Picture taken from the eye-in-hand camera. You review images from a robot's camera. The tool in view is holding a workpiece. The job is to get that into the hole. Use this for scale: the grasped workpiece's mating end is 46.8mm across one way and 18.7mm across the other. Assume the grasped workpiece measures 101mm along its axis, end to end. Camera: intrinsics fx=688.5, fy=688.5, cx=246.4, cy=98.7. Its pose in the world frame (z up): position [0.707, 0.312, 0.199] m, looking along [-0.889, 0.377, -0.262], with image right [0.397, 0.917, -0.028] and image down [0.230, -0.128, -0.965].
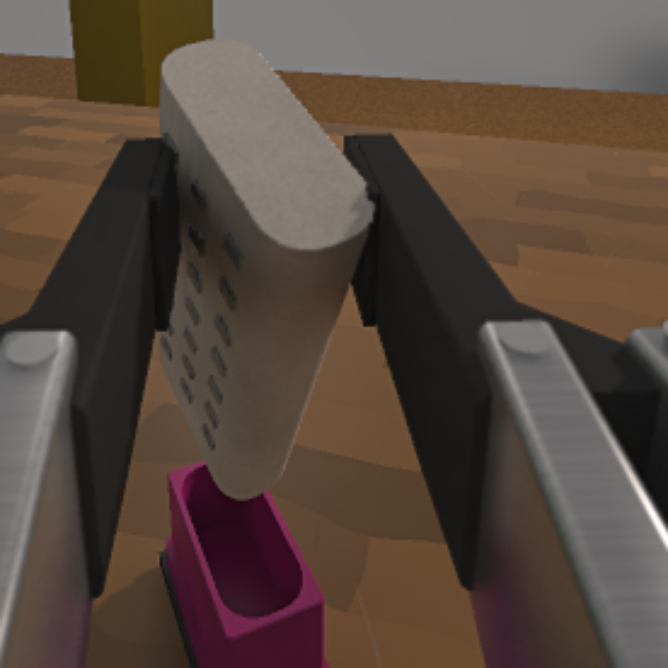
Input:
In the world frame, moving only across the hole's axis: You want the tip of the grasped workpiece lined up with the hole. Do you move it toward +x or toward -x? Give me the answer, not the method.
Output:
+x
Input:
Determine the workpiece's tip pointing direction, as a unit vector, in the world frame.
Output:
[-0.47, 0.08, -0.88]
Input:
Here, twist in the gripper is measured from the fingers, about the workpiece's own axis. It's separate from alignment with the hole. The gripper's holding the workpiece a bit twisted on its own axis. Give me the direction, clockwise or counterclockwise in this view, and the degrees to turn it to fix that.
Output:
Clockwise, 27°
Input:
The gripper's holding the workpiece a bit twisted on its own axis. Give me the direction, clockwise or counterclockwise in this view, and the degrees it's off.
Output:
Counterclockwise, 27°
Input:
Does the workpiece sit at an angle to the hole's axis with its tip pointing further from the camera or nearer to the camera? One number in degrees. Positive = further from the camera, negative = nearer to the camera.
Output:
28
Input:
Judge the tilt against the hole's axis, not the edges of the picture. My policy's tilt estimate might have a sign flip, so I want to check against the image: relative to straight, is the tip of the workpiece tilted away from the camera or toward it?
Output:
The tip is tilted away from the camera.
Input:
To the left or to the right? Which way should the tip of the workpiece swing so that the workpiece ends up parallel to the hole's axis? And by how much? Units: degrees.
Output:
Right, 5 degrees
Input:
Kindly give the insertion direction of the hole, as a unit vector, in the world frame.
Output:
[0.00, 0.00, -1.00]
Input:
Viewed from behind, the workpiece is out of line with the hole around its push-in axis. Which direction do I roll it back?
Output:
Clockwise
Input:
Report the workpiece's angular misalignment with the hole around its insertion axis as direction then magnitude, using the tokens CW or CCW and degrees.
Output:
CCW 8
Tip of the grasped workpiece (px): [218, 403]
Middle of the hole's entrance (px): [237, 529]
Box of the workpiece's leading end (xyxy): [158, 322, 285, 499]
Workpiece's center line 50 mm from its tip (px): [234, 300]
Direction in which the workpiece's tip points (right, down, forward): [-0.09, 0.73, 0.68]
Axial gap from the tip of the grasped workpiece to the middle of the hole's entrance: 39.3 mm
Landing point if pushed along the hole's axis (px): [224, 525]
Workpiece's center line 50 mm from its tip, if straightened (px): [210, 224]
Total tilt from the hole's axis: 29 degrees
